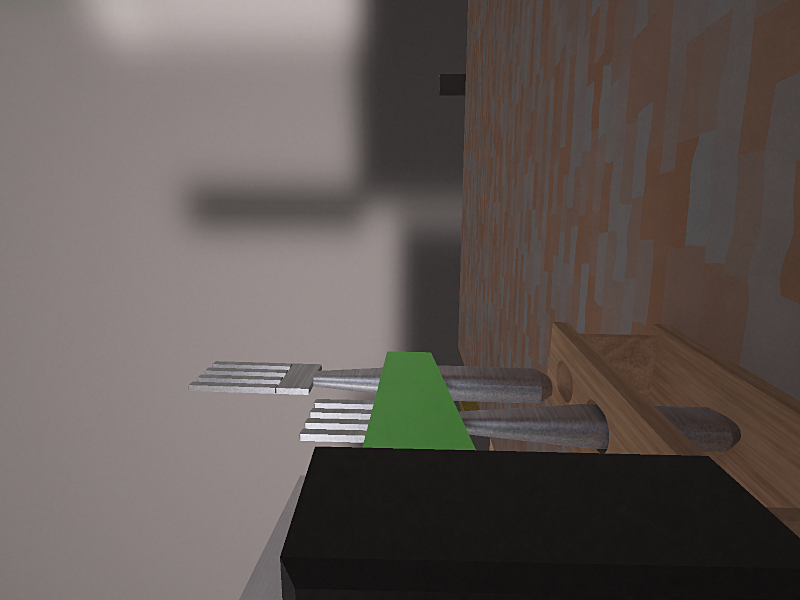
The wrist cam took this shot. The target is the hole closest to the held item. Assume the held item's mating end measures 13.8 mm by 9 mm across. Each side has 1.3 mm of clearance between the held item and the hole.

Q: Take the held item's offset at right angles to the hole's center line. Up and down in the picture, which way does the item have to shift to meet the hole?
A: Up

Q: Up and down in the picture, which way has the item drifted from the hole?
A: Down

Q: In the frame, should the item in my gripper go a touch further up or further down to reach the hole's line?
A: up

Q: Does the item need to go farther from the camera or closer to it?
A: Farther from the camera, by 3.9 mm.

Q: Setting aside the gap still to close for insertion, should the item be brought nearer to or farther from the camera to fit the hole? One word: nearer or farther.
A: farther

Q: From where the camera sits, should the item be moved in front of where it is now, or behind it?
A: behind
